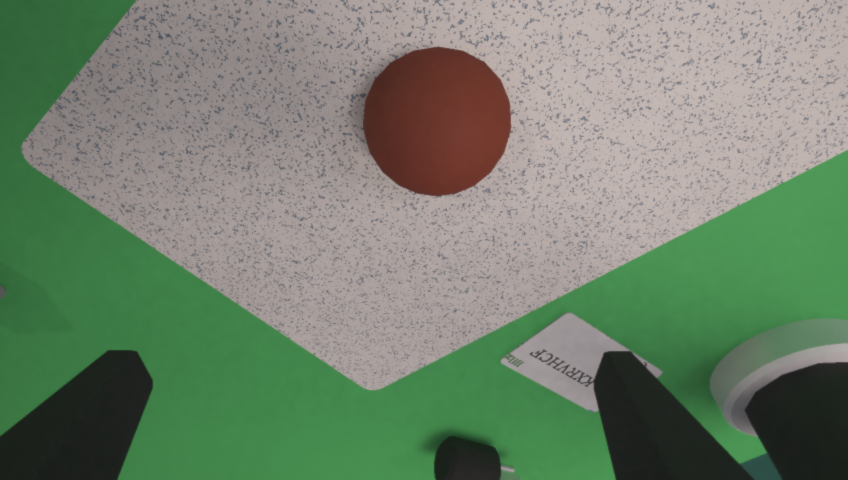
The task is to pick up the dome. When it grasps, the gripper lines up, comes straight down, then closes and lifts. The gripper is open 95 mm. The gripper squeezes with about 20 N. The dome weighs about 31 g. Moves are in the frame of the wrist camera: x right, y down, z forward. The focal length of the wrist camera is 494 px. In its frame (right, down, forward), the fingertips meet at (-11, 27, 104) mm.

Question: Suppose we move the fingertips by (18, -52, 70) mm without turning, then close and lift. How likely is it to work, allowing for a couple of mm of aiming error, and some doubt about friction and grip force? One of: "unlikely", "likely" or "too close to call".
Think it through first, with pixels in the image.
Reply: Open fingertips: (308, 166) and (579, 167)
Their height above the table: 32 mm
Way in: clear.
Between the pads: nothing. They close 3 mm short of it.
Answer: unlikely

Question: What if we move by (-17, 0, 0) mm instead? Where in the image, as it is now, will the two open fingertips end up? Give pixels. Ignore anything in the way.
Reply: (62, 366) and (516, 367)

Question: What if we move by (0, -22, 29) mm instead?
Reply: (207, 256) and (560, 258)

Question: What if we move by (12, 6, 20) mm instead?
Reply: (238, 369) and (618, 370)
